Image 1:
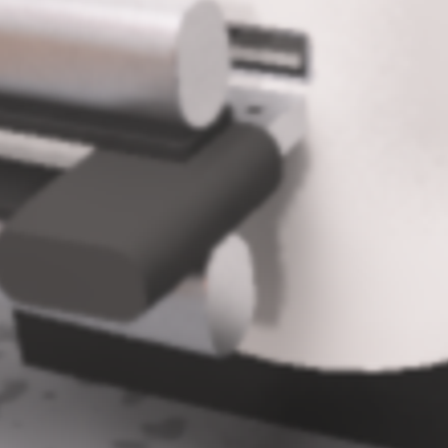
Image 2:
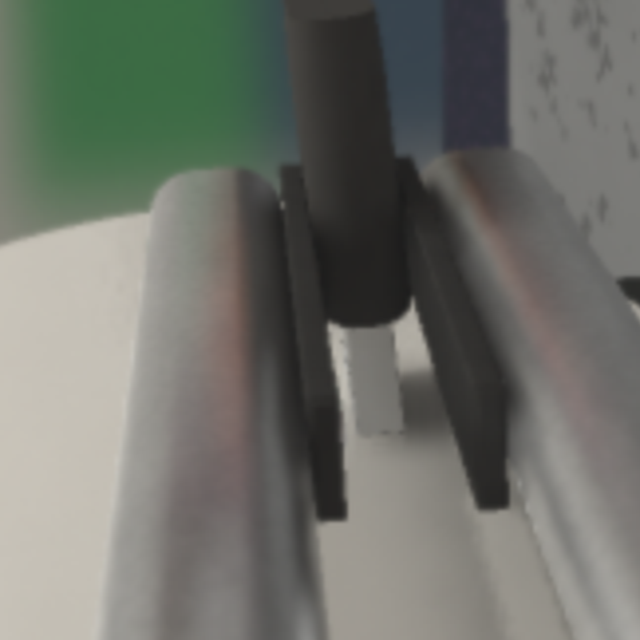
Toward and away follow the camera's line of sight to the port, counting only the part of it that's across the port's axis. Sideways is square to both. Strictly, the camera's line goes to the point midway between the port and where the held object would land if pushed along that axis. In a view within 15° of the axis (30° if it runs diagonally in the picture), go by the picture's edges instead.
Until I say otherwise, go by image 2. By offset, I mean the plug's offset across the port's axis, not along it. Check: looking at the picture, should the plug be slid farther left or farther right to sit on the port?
Farther left
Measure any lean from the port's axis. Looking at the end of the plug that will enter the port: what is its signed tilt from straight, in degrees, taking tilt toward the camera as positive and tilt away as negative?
2.4°
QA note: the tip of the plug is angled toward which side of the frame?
Right
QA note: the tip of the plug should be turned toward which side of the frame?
Left
